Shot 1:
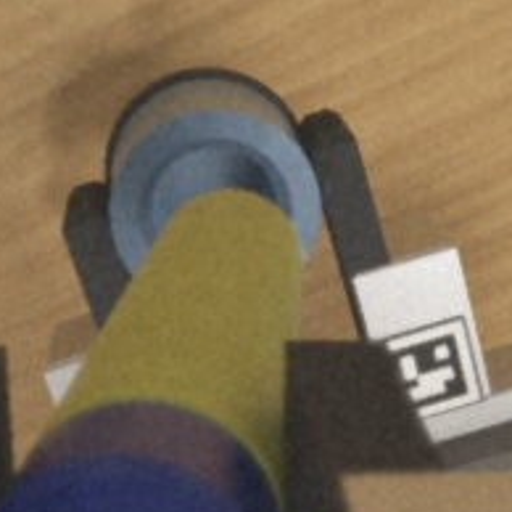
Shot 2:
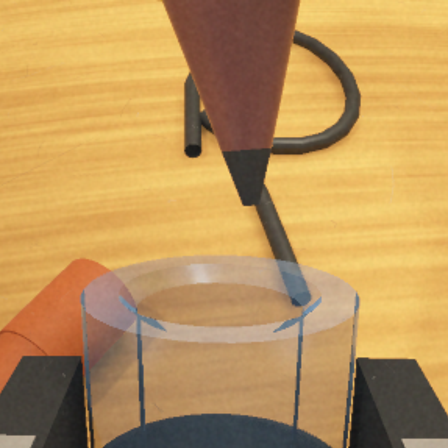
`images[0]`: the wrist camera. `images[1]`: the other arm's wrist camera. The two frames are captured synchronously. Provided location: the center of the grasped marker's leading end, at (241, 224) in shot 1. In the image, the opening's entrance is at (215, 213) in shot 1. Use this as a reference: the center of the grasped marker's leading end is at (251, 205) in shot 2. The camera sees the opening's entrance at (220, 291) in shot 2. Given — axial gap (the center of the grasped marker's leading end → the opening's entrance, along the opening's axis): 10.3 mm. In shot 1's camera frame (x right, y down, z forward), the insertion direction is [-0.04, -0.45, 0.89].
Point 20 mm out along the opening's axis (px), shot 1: (223, 254)
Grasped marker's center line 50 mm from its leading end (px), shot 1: (213, 310)
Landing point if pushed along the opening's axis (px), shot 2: (249, 291)
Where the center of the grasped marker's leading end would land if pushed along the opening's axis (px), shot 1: (236, 205)
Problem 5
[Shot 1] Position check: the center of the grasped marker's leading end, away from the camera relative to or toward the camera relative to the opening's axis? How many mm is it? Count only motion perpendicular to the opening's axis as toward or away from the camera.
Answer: Toward, 1 mm
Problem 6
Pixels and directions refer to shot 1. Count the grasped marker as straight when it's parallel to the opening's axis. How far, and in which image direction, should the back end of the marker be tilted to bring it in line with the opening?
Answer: 6° to the right
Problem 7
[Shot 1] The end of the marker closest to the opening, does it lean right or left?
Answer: It leans right.
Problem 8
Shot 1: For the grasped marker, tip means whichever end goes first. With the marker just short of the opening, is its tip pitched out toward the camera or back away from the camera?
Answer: Back away from the camera
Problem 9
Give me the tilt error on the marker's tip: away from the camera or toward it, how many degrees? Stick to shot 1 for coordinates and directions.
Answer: Away from the camera, 8°
